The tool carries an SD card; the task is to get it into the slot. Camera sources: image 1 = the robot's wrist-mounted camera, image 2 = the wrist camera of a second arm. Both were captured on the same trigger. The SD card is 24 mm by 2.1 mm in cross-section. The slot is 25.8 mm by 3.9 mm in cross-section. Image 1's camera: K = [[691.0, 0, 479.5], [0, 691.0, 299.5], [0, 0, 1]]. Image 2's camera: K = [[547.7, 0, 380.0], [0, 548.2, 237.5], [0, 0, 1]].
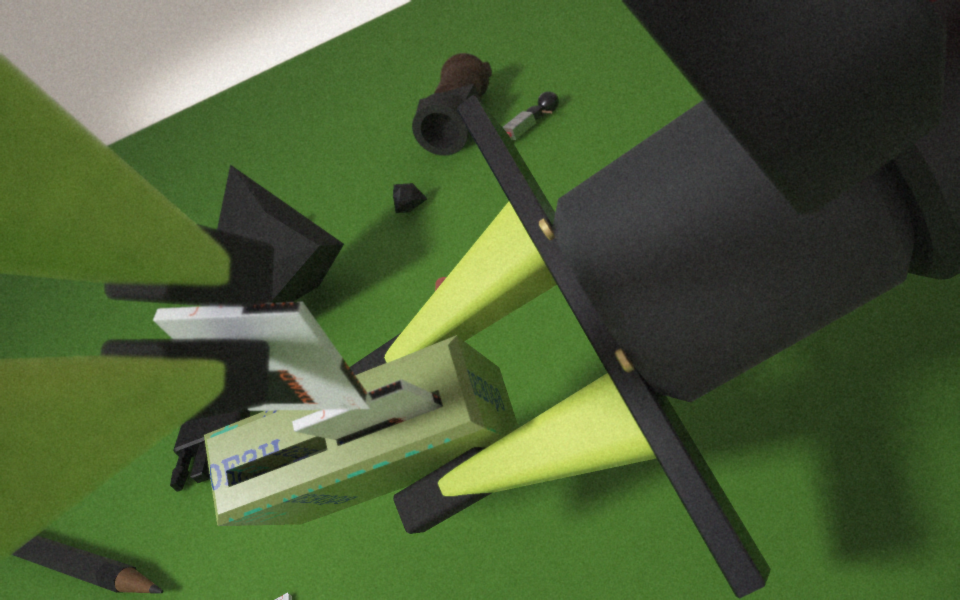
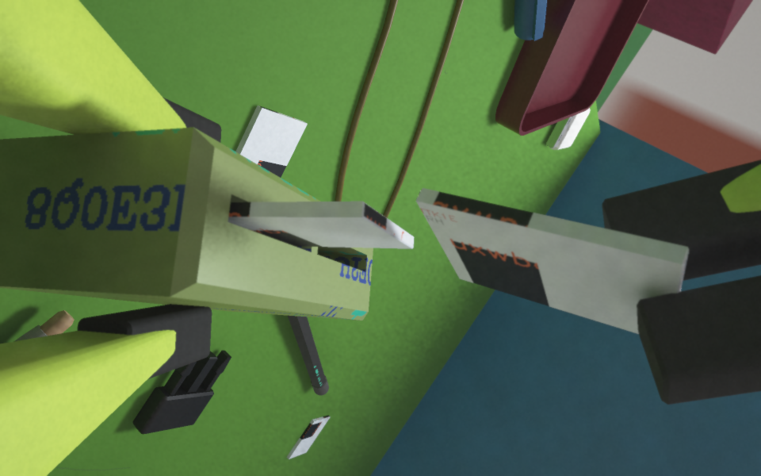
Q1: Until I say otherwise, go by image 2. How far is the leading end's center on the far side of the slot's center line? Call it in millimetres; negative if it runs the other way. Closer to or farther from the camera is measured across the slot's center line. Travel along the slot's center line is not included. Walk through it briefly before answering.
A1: Image 2: leading end at (441,238), slot at (344,254)
Image 1: leading end at (310,405), slot at (275,460)
Let g be the gap along the axis, d the offset away from image 2's camera, and s the offset downward in image 2
s ≈ -3.3 mm
In image 2 it looks 14.4 mm out along the axis: 0.92 g + 0.39 d + 0.01 s = 14.4
In image 1 it looks -10.7 mm across the axis (down is positive): 0.56 d - 0.83 s = -10.7
Solving: g = 25.9 mm, d = -24.0 mm
So: -24.0
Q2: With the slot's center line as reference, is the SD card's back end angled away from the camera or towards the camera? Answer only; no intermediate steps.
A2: towards
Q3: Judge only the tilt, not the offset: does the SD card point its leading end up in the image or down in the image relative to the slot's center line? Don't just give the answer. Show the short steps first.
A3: Leading end at (441,238)
20 mm back along its center line: (576,274)
If it were straight, that would be at (584,240)
The difference has a component of 34.3 px down in the image
At about 7.45 px/mm, that's 34.3 / 7.45 = 4.6 mm
Its back end leans asin(4.6 / 20) = 13° that way, so its leading end points up in the image
So: up
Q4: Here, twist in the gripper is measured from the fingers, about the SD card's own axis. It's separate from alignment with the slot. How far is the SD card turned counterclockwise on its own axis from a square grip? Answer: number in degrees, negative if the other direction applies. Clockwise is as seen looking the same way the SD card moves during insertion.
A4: 4
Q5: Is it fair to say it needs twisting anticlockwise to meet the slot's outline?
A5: Yes
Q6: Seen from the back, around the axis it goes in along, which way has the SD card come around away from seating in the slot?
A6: Clockwise
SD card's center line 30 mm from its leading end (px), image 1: (232,317)
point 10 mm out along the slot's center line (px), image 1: (249,457)
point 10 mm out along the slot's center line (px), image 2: (391,256)
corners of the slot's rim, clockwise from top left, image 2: (319,233), (367,255), (365,272), (317,254)
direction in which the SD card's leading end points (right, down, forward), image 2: [-0.83, -0.24, 0.51]
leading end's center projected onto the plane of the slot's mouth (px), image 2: (288,235)
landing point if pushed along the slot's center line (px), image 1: (369,422)
